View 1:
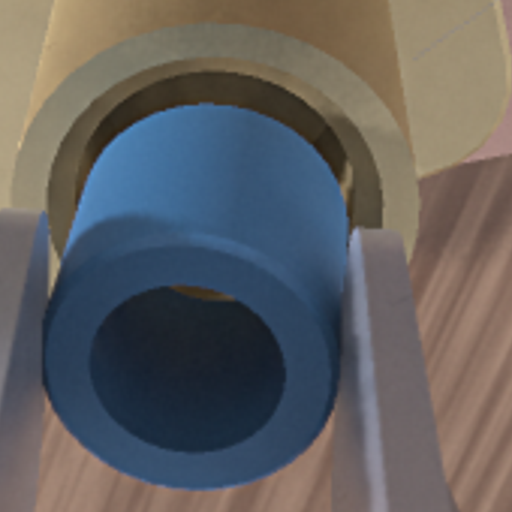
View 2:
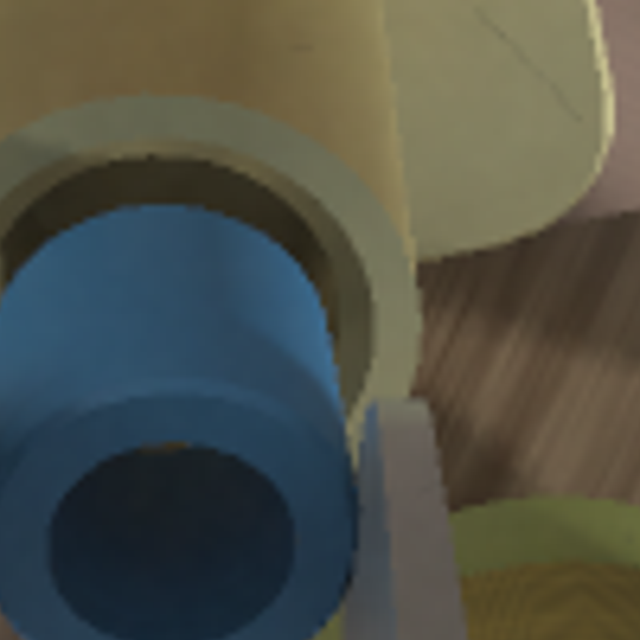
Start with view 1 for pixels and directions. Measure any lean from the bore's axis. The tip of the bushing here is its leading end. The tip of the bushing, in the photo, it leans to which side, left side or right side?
right
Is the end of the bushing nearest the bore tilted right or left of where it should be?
right
